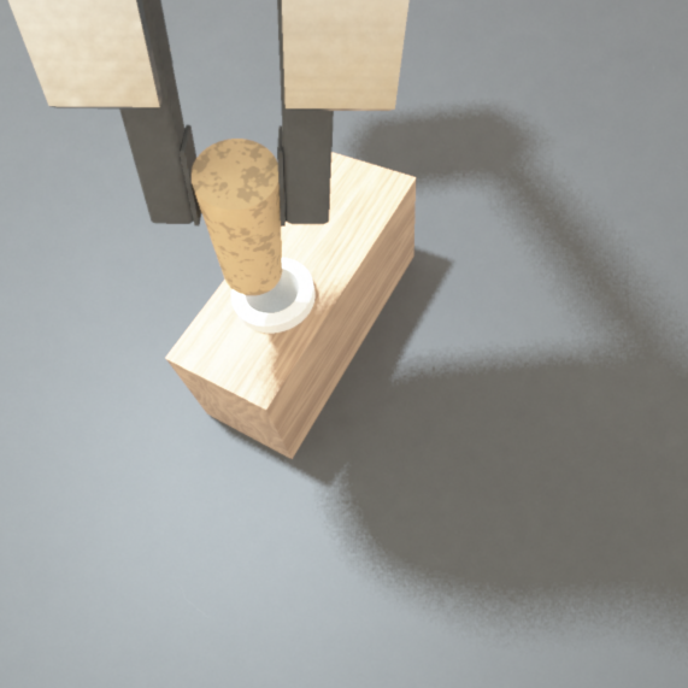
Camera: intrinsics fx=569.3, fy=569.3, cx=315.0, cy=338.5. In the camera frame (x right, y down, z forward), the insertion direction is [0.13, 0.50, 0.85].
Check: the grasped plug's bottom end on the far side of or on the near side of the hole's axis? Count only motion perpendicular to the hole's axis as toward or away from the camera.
near side
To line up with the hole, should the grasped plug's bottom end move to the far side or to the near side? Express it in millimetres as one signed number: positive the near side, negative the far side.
-7
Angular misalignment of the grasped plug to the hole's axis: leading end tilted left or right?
left
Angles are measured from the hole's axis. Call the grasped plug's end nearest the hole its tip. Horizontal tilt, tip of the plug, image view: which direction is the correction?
Right
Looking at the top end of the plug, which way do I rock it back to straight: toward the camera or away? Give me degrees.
Away from the camera, 10°
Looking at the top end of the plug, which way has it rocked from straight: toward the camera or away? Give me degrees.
Toward the camera, 10°
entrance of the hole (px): (271, 289)
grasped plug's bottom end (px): (252, 269)
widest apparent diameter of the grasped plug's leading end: 59 px
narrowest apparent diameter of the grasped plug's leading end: 51 px
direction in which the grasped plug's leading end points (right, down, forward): [-0.01, 0.39, 0.92]
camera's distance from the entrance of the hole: 18.4 cm
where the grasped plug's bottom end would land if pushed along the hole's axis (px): (268, 311)
